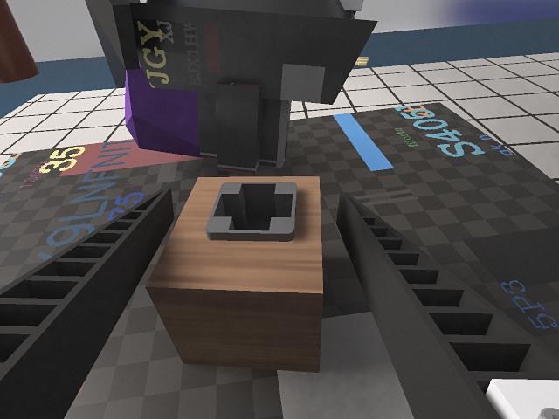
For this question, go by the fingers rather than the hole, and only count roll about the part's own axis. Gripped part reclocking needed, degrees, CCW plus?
+32°
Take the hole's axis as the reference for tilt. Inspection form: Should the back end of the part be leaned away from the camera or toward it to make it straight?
The back end should be leaned 7° toward the camera.
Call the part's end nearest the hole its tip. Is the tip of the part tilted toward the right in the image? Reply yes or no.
no
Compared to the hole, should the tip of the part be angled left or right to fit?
Right.
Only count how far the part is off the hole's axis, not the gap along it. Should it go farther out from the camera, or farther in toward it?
Farther out from the camera, 7 mm.
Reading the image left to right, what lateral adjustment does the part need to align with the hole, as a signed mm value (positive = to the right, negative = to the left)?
+1 mm
